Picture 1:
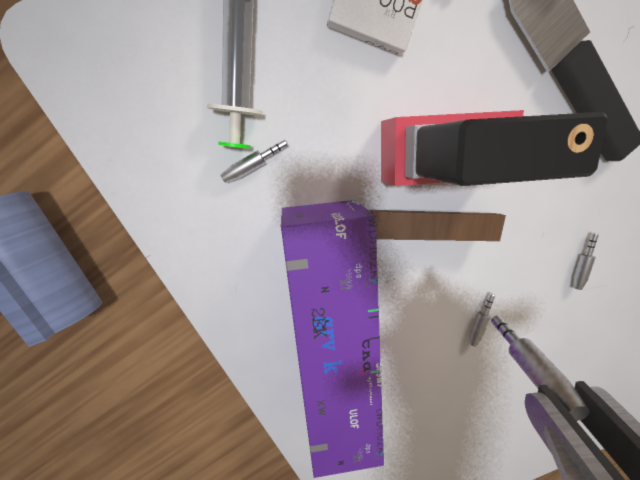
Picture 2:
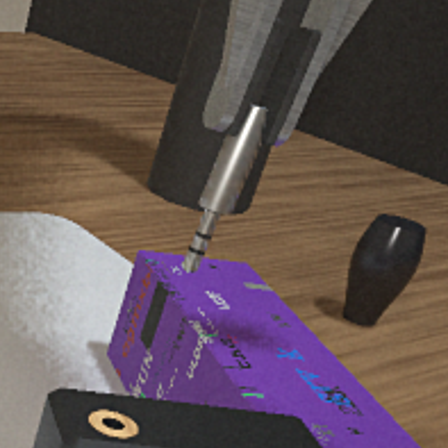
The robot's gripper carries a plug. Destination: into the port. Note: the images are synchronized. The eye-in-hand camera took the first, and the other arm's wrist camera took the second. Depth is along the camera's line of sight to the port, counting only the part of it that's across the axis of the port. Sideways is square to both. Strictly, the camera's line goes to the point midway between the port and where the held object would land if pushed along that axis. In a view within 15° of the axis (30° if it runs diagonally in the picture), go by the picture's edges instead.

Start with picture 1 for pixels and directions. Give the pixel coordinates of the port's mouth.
(580, 138)

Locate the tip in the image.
(495, 319)

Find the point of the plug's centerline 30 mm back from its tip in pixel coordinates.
(560, 393)

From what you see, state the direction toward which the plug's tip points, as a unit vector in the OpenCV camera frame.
[0.00, -0.37, 0.93]

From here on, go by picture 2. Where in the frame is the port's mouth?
(113, 424)

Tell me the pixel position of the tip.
(188, 270)

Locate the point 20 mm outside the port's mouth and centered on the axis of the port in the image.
(146, 319)

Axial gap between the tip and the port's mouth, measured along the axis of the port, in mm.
9 mm

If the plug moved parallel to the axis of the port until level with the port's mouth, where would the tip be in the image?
(176, 306)

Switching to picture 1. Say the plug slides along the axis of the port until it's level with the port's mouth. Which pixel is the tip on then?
(479, 306)

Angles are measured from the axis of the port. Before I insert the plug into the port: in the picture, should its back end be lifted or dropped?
Lifted

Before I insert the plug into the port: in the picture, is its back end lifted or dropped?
Dropped

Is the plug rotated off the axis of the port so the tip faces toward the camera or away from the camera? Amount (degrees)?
Away, 4 degrees

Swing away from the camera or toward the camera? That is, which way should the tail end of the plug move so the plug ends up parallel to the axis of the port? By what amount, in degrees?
Away, 4 degrees

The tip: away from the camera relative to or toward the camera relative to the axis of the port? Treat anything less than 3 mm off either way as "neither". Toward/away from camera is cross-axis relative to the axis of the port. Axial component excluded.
Toward

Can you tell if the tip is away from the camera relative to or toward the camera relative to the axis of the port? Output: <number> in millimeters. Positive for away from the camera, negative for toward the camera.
-5

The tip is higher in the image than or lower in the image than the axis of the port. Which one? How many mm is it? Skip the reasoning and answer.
Lower, 62 mm

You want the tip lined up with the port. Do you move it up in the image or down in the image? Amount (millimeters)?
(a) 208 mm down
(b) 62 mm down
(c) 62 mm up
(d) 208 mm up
c
